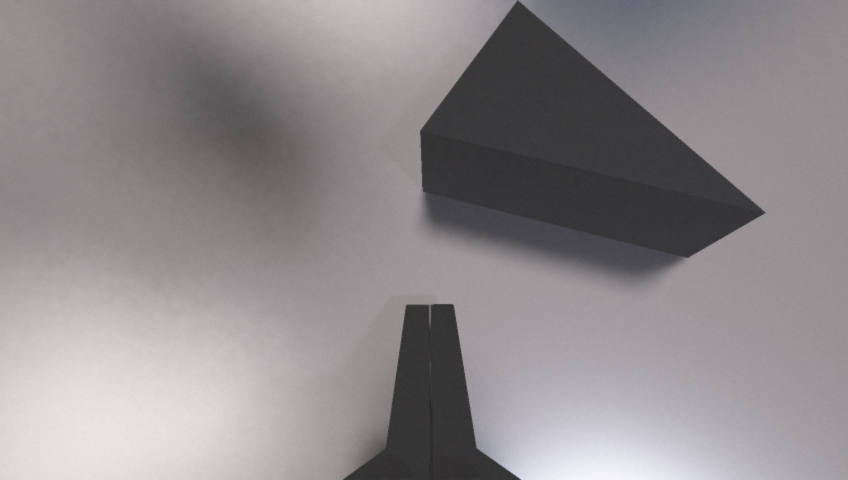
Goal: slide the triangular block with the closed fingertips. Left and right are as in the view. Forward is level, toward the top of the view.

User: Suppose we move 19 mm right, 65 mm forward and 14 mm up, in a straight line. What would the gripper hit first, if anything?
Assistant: The triangular block

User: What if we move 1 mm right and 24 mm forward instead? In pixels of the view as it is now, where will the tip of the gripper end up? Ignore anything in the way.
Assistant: (433, 232)
